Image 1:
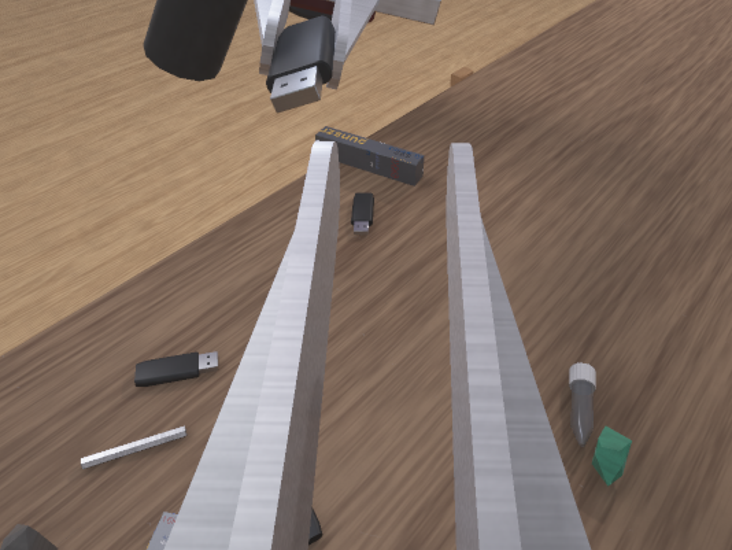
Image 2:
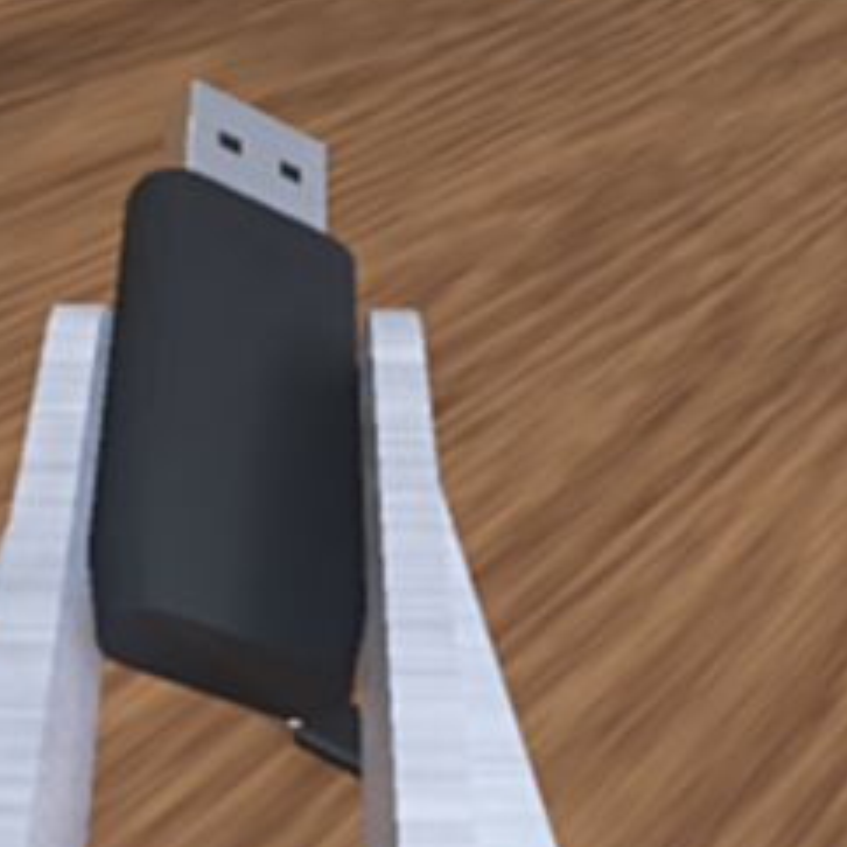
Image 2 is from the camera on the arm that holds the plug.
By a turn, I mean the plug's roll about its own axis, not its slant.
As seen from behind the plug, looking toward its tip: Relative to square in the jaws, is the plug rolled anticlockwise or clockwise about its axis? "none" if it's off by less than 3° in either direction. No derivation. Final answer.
Clockwise
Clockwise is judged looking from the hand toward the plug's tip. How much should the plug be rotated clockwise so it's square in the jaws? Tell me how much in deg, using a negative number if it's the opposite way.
-31
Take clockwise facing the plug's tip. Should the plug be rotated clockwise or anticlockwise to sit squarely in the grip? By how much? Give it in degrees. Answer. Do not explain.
31° clockwise
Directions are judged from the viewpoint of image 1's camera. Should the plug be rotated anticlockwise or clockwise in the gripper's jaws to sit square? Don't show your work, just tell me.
Clockwise
